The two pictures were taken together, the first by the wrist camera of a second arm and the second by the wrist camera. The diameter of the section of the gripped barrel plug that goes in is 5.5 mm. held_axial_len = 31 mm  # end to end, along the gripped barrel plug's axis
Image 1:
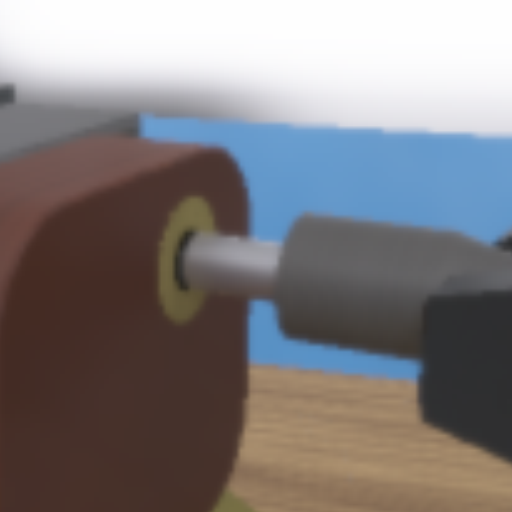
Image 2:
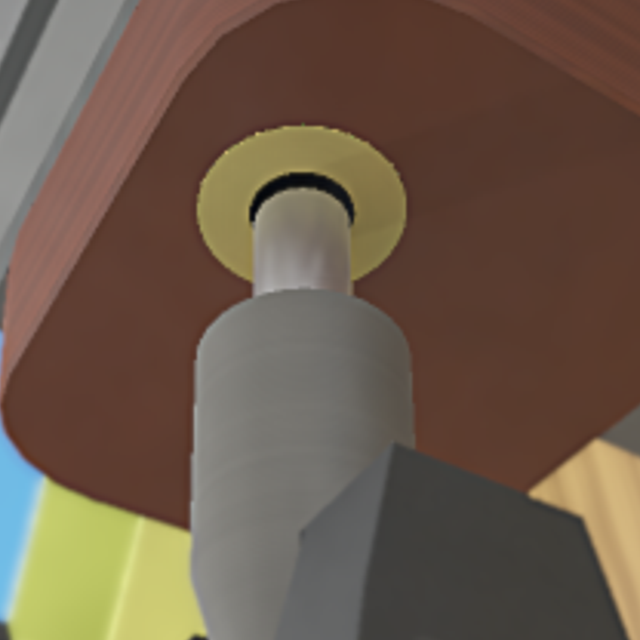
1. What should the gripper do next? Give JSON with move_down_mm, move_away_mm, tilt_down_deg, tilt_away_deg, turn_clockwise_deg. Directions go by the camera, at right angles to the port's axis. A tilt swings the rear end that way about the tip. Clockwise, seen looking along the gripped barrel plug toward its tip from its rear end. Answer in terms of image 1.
{"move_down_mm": 0.0, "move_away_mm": 0.0, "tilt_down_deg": 0, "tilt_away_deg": 0, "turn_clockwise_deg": 0}
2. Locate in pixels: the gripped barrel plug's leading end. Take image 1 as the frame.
(189, 260)
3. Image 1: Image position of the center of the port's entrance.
(187, 259)
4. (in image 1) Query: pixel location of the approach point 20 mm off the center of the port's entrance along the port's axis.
(396, 290)
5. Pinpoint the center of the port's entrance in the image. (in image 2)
(301, 214)
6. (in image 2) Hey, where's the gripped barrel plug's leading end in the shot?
(302, 216)
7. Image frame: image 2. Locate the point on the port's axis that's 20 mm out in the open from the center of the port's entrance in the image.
(304, 502)
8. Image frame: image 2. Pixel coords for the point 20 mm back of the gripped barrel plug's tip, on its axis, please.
(304, 505)
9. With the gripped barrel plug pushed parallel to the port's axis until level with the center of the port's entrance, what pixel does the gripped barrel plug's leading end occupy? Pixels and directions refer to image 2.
(301, 214)
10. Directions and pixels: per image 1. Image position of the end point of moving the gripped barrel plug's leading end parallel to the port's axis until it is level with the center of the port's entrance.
(187, 259)
